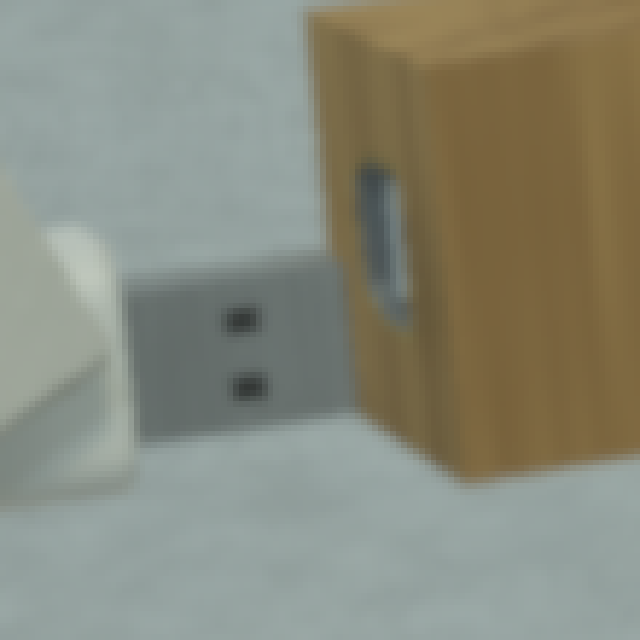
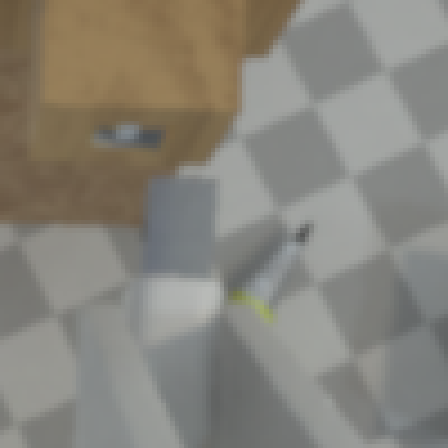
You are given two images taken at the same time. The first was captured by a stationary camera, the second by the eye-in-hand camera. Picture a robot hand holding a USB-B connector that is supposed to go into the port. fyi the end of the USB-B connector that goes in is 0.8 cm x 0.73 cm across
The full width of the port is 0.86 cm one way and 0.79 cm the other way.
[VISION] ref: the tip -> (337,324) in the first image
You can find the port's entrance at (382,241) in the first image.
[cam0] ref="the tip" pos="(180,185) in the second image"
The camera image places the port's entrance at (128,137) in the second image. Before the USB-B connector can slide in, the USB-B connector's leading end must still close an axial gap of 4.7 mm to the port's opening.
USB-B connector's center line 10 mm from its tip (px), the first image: (149,352)
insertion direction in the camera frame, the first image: [0.97, -0.14, 0.21]
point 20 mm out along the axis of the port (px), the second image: (125,310)
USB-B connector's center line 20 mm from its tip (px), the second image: (166,356)
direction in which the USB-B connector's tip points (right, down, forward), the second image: [0.10, -0.99, 0.12]
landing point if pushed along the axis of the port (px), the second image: (181,145)
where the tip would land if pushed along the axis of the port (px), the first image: (423,310)
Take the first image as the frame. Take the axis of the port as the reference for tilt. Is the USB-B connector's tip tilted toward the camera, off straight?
Yes.
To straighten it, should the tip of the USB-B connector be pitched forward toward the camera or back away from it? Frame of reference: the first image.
The tip should be pitched back away from the camera.
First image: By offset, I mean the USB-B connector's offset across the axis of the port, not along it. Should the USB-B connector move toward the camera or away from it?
away
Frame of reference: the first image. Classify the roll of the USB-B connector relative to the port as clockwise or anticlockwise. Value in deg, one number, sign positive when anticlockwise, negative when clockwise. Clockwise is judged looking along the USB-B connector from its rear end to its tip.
0
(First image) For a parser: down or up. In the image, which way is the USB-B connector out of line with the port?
down
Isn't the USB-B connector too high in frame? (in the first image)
No
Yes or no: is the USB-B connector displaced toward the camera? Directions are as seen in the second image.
No
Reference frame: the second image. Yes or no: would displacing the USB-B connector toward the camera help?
Yes
